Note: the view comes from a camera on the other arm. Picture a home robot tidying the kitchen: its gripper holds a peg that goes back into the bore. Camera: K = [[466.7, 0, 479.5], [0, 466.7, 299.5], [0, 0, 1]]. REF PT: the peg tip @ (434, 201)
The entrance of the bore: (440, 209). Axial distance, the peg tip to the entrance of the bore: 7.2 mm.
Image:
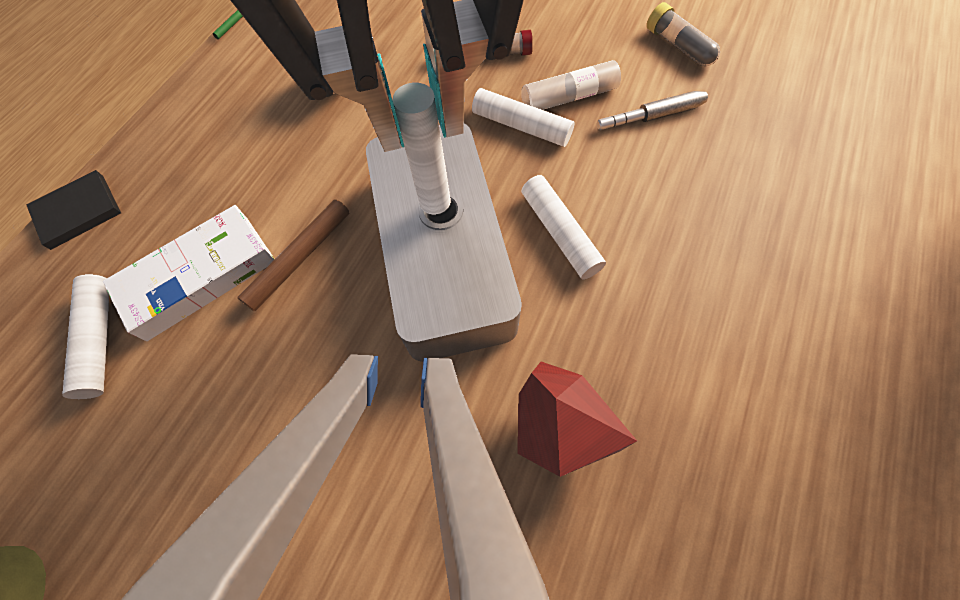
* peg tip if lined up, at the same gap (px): (439, 200)
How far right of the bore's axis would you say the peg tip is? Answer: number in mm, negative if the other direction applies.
-2.1
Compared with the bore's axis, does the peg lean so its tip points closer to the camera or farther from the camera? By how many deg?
0°
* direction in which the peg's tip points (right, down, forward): [0.04, 0.40, 0.91]
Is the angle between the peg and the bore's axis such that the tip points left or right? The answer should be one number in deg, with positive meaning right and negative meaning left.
0
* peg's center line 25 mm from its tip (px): (427, 166)
